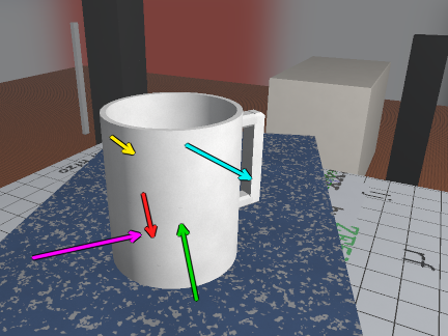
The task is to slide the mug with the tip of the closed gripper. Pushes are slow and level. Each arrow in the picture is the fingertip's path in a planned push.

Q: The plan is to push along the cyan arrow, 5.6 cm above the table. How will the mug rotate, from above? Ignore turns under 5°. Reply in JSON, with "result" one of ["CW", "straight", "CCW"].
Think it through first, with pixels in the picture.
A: The push goes from (187, 145) to (249, 178).
In the picture, it goes mostly right.
The center of mass is at (181, 191). Projected to the push's height, it's at (181, 174).
The push's line passes above the center of mass.
Pushing right, above the center of mass, turns it clockwise.
Answer: {"result": "CW"}
